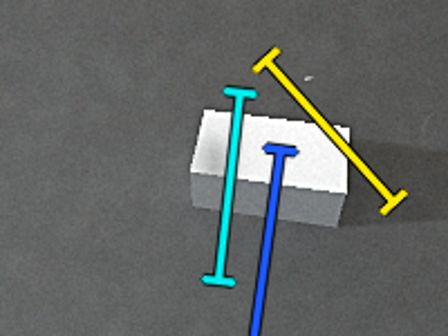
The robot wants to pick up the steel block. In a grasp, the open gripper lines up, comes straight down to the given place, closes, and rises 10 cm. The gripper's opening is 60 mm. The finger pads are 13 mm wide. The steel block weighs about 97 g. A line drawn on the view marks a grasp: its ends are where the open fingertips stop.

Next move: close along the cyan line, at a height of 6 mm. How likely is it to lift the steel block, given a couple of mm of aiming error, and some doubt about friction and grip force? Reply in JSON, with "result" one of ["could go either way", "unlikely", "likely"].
{"result": "likely"}
